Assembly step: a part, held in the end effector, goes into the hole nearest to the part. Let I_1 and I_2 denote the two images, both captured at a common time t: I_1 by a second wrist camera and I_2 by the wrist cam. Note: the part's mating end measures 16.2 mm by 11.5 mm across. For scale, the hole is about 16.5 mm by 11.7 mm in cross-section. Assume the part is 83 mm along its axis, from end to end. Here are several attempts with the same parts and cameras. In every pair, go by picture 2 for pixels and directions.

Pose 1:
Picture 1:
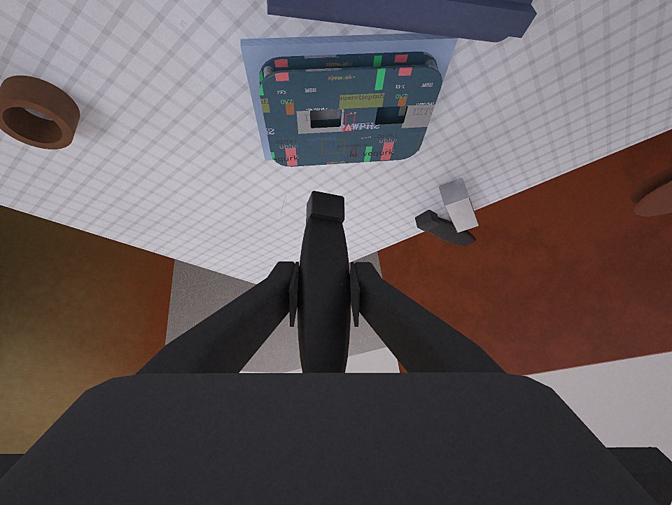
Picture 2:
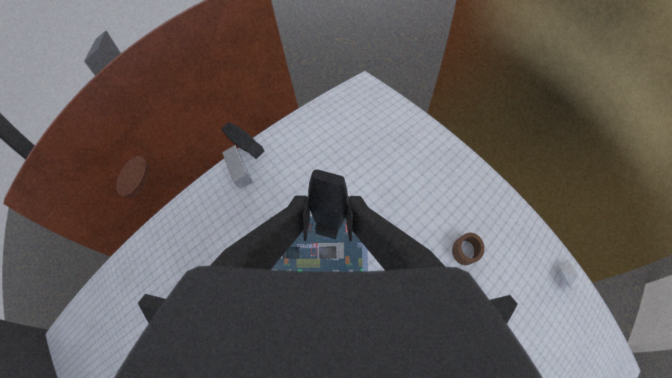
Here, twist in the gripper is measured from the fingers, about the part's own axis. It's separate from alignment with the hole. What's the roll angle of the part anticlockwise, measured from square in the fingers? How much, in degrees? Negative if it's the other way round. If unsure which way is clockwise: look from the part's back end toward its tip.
-16
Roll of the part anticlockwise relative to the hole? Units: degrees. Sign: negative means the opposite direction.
-16
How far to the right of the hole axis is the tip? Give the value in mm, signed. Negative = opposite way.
+4.6
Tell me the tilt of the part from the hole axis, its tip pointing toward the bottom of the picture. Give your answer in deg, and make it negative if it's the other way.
0
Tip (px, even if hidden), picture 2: x=327, y=230

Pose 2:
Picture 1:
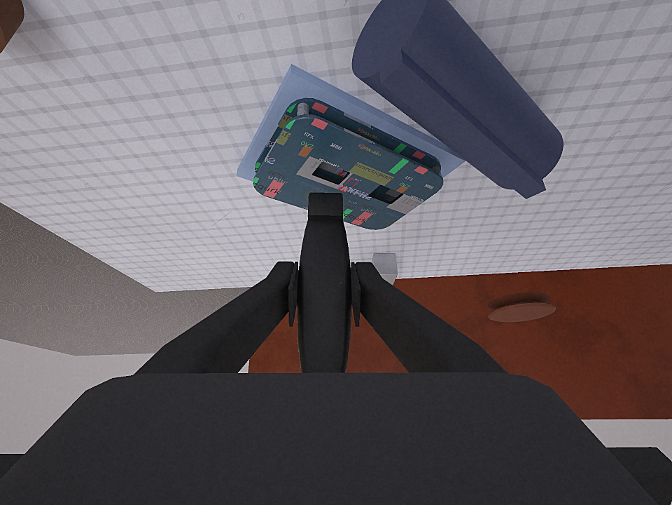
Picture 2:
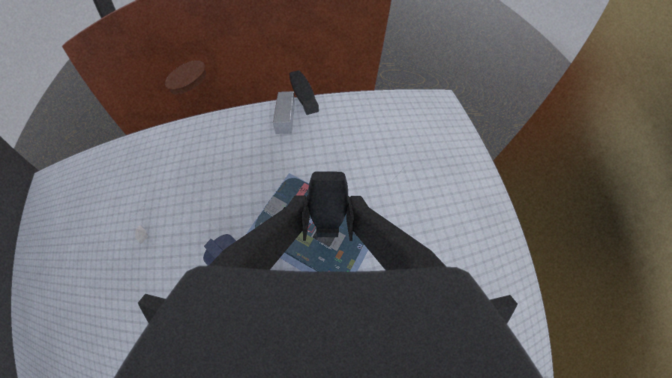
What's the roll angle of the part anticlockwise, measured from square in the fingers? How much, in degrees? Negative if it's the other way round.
0
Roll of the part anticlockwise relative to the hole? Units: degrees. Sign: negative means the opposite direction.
+29
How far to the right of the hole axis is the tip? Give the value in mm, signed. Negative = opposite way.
+2.5
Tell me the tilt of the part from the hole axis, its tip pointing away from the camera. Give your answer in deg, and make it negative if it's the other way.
0
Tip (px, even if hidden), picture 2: x=327, y=230
